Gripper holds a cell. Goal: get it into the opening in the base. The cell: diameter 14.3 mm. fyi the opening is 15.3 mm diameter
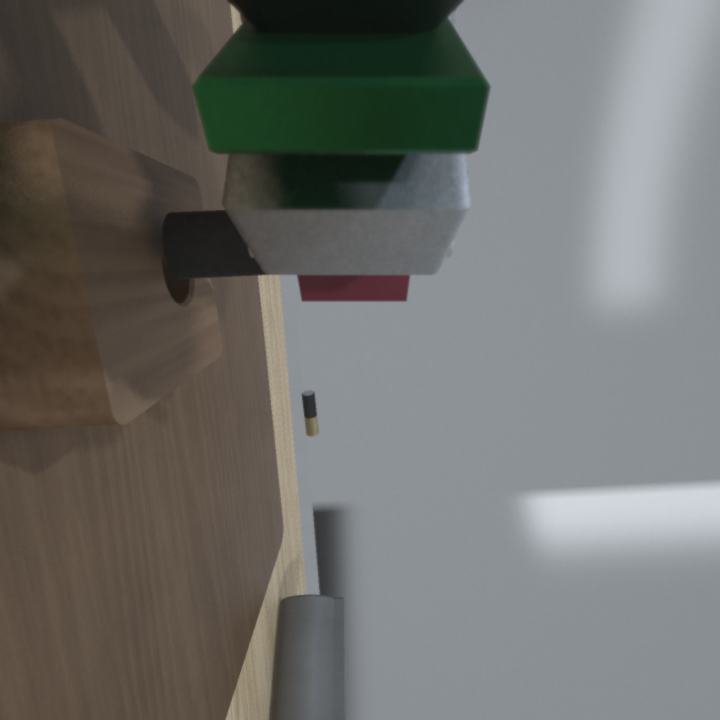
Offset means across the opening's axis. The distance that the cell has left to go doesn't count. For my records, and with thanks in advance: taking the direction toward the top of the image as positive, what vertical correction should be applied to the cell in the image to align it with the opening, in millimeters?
-5 mm

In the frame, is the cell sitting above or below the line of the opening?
Above

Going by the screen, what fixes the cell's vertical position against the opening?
Bring it lower

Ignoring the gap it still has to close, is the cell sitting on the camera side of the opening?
Yes

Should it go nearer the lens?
No

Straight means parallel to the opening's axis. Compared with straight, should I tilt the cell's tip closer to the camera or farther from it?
Farther from the camera.
